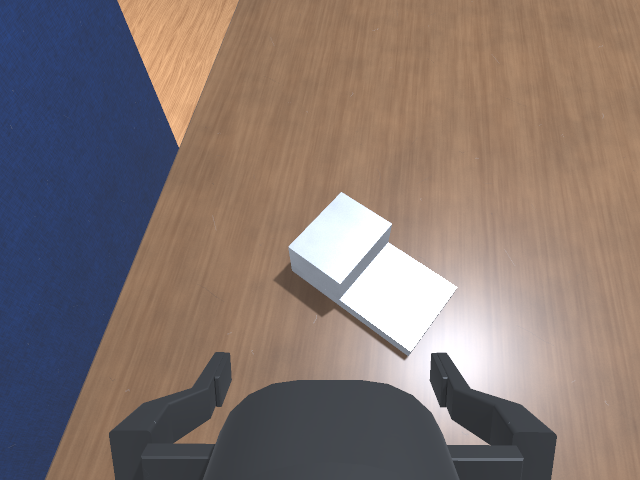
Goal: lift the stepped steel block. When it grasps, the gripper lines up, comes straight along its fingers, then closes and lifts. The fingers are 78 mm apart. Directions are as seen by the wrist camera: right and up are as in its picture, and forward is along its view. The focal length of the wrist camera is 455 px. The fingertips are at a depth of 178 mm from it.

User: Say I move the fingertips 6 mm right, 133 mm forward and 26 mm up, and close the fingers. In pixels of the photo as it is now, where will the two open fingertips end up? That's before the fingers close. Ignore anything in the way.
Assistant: (277, 275) and (391, 274)

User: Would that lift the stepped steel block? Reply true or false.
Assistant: false

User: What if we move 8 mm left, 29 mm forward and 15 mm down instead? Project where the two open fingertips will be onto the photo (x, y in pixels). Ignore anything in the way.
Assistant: (226, 381) and (397, 382)

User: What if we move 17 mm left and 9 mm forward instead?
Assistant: (193, 359) and (382, 360)
